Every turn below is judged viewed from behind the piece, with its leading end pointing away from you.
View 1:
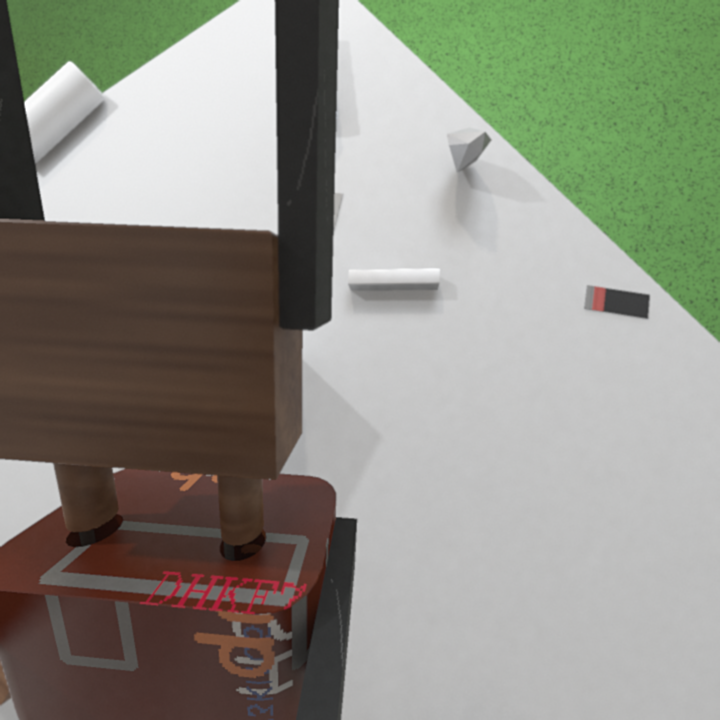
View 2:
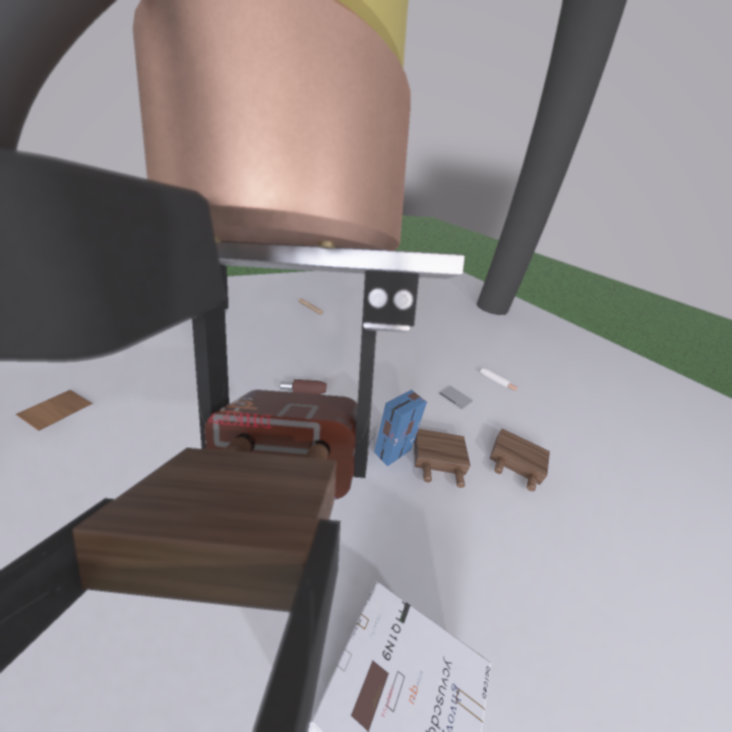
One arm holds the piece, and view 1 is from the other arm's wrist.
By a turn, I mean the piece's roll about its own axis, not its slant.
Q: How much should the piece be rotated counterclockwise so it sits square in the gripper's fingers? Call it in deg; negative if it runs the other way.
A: 0.0
